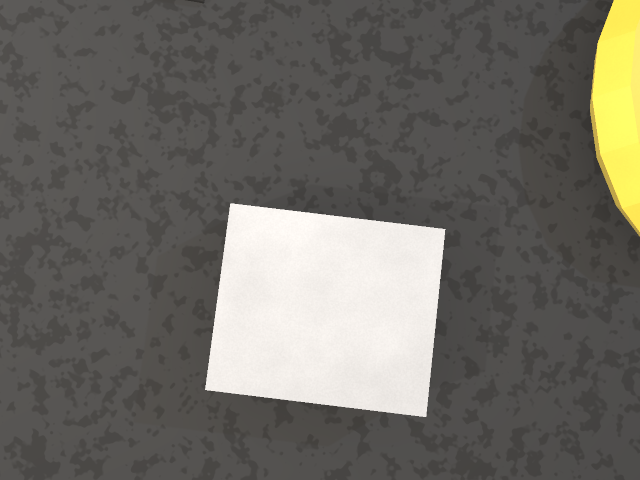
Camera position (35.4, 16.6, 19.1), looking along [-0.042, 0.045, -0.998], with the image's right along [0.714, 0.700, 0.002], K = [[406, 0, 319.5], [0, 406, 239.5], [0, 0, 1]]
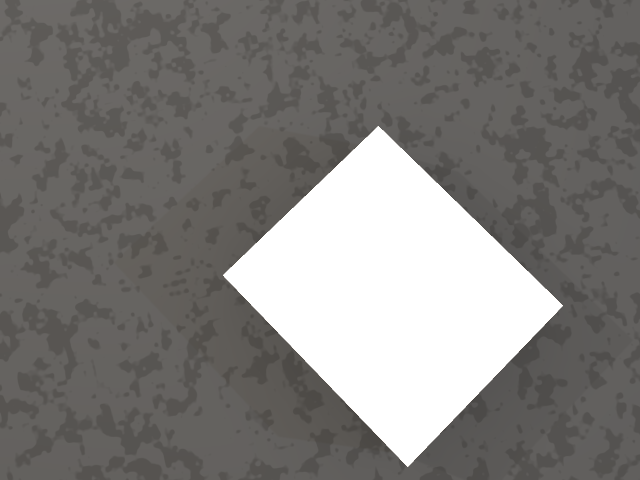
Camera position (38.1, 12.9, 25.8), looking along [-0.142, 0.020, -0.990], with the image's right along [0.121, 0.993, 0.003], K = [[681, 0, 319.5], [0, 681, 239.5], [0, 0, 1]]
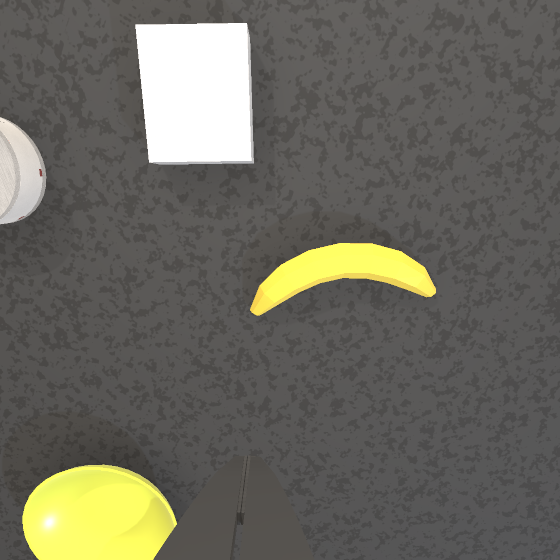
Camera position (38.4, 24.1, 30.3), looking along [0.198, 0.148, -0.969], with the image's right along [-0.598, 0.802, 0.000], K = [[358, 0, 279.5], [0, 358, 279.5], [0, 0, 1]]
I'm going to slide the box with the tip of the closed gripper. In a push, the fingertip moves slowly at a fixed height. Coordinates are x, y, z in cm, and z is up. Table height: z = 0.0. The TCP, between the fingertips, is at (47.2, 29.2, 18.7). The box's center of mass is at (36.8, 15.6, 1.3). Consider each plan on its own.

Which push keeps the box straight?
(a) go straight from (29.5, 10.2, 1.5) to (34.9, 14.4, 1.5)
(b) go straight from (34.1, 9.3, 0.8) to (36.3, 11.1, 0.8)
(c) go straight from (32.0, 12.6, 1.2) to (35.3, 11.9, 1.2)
(a)

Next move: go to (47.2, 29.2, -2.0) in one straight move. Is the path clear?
No.

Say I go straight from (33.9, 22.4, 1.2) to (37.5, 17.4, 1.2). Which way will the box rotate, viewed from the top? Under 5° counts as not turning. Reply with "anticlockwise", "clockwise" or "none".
clockwise

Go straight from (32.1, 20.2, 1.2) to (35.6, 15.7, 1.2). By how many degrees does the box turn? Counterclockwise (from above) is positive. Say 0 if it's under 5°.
13

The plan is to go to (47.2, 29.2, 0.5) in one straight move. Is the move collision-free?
No

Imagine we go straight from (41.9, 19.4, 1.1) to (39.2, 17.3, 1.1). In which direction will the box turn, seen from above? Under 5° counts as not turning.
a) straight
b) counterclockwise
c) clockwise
a

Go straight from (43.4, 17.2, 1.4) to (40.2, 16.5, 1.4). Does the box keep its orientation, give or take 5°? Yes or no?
Yes

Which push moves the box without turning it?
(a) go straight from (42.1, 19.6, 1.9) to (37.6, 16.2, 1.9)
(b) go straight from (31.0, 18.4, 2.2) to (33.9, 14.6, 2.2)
(a)

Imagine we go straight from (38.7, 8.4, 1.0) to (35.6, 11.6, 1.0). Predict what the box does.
It slides, and turns clockwise by about 20° (seen from above).

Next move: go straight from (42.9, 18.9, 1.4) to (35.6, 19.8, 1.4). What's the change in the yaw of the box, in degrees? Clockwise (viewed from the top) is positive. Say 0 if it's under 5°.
-29

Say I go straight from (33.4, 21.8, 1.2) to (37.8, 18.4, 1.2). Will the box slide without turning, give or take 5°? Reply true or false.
false

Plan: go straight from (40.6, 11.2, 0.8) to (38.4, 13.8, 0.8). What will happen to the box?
It slides along with almost no turn.

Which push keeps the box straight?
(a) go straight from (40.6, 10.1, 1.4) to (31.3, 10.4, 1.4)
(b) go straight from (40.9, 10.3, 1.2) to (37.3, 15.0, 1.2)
(b)
